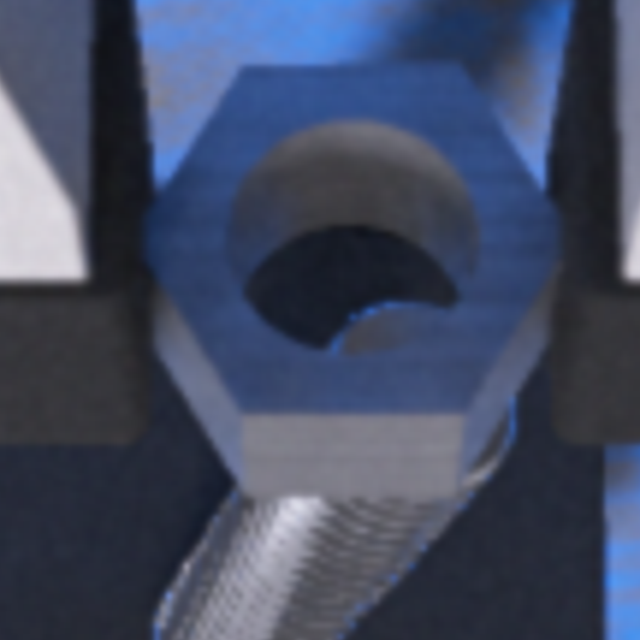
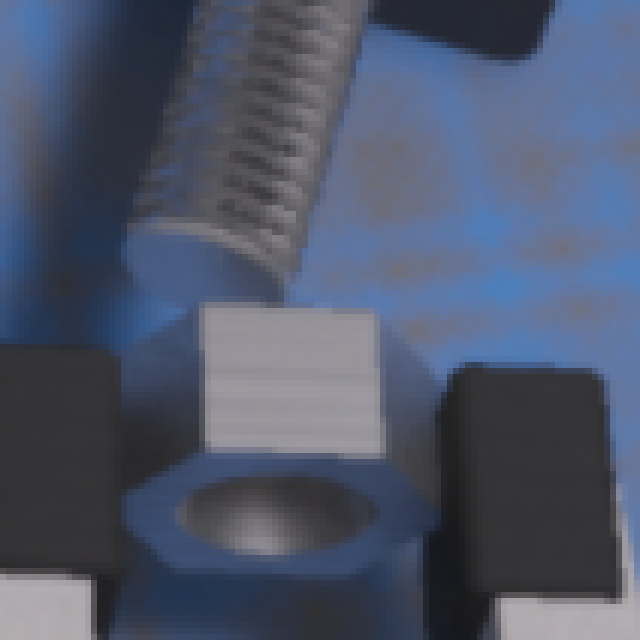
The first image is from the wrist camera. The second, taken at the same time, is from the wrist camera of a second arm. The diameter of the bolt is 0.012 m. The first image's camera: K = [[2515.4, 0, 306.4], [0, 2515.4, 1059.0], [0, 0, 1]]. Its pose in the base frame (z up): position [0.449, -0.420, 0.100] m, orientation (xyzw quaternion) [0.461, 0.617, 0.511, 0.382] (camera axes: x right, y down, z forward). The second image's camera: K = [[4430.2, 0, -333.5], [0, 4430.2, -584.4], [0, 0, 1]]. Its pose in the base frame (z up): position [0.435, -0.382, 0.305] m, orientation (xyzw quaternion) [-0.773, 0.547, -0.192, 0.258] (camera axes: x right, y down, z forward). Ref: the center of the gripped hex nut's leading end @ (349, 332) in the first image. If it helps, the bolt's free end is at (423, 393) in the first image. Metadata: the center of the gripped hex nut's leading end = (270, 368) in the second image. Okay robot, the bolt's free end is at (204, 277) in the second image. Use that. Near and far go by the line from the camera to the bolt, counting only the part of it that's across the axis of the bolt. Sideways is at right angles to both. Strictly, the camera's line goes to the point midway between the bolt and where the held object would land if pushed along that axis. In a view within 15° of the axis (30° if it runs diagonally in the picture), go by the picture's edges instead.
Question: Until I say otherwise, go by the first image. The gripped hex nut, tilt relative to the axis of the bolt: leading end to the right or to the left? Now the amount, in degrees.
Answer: 14.2° right

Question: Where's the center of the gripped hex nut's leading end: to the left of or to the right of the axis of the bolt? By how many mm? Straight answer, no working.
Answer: 5.2 mm left

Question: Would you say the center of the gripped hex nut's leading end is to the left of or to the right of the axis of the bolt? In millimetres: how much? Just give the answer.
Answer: 5.2 mm left
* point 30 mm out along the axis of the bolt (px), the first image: (639, 111)
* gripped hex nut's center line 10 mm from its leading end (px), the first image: (352, 238)
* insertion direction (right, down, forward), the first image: [-0.28, 0.18, 0.94]
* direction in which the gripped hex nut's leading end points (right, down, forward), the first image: [0.00, 0.19, 0.98]
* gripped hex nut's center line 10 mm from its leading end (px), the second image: (276, 511)
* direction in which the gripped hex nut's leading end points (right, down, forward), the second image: [0.04, -0.80, 0.60]
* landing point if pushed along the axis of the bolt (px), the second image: (287, 308)
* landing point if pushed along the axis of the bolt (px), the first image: (325, 369)
